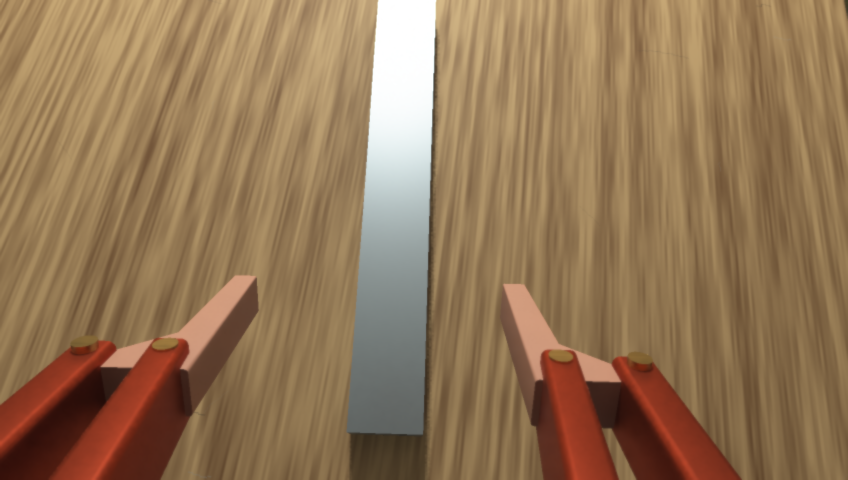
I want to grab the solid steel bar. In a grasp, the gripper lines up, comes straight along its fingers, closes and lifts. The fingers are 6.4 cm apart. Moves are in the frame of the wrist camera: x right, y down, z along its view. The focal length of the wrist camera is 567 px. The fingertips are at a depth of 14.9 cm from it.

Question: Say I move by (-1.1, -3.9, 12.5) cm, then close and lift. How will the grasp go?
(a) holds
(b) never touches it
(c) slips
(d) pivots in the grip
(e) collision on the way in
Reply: a
